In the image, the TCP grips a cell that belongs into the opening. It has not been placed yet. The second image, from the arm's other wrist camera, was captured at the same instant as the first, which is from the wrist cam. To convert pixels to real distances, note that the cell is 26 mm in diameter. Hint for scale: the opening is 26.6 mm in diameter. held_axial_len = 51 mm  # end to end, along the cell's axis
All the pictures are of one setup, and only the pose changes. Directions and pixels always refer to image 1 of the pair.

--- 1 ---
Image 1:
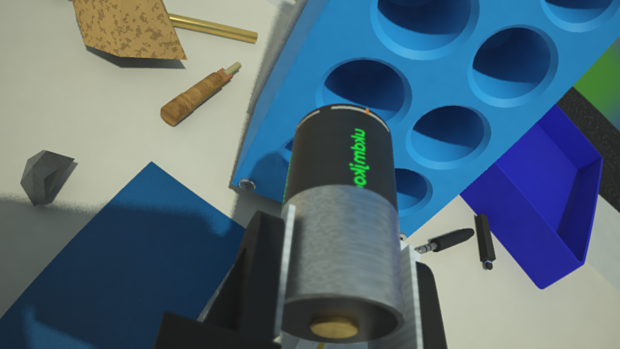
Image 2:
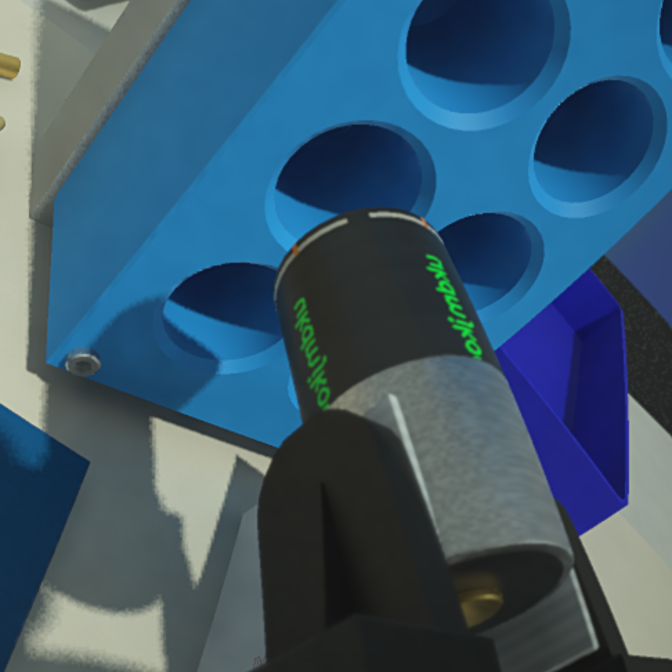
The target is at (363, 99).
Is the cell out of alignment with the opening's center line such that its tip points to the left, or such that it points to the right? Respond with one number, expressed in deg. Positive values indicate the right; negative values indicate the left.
0

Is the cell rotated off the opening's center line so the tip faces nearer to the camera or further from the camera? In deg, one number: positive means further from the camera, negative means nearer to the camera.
+1
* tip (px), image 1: (342, 141)
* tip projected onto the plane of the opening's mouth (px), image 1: (345, 90)
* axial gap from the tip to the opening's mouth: 23.2 mm

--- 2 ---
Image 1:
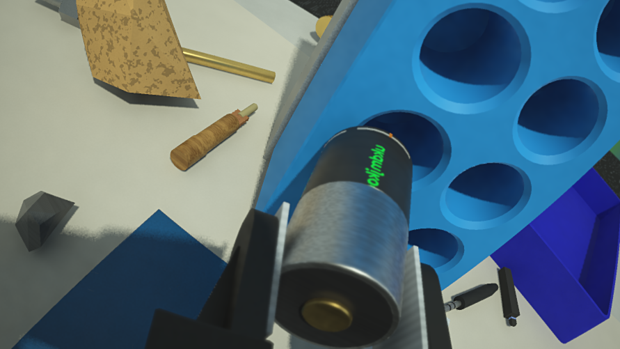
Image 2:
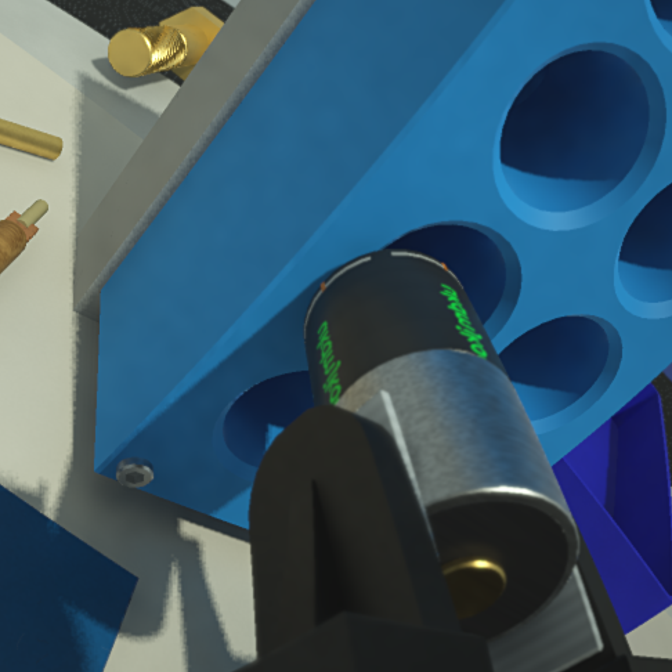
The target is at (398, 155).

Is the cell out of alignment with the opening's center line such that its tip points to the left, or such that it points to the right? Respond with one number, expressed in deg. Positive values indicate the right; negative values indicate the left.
+6

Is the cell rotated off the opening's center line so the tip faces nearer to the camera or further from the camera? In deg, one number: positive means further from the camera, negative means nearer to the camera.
+9
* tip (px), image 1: (366, 167)
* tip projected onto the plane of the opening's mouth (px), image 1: (366, 158)
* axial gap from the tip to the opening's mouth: 4.0 mm

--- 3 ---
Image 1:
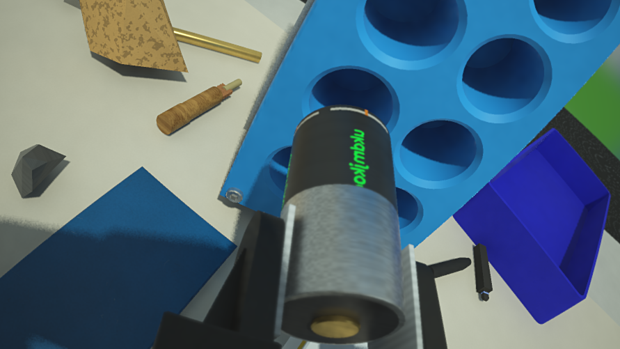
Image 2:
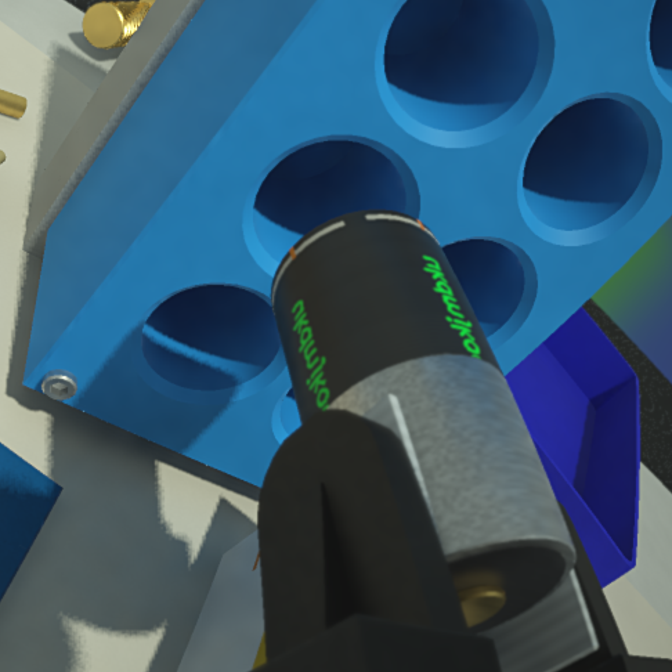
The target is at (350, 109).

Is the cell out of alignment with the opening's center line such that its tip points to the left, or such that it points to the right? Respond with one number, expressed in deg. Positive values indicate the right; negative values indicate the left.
-4

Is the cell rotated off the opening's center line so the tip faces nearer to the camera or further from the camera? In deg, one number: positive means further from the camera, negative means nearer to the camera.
-3
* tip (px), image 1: (341, 143)
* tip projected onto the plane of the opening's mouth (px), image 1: (347, 103)
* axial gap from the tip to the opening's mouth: 19.9 mm

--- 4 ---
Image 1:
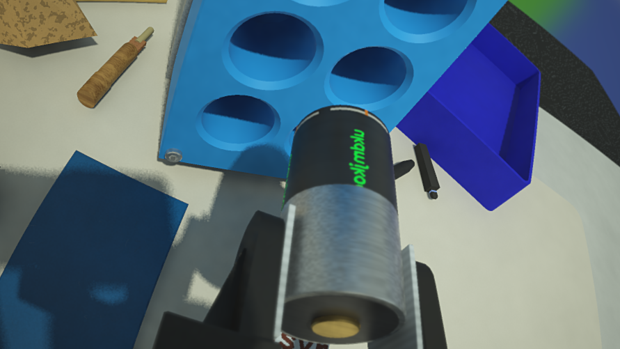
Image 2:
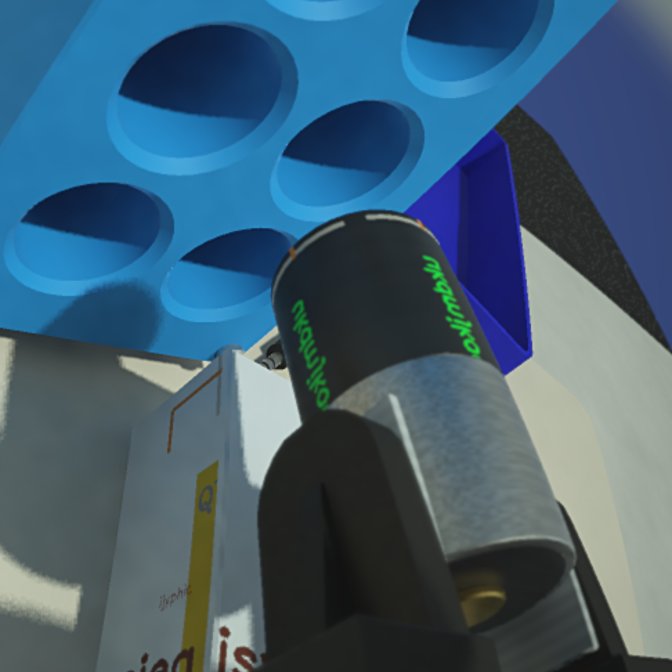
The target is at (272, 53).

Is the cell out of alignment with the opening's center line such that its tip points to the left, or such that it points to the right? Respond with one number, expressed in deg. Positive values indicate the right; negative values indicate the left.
+10

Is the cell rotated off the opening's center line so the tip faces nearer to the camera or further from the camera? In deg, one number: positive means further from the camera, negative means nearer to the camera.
+12
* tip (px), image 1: (341, 143)
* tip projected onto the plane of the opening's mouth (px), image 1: (326, 68)
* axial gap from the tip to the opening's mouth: 29.6 mm
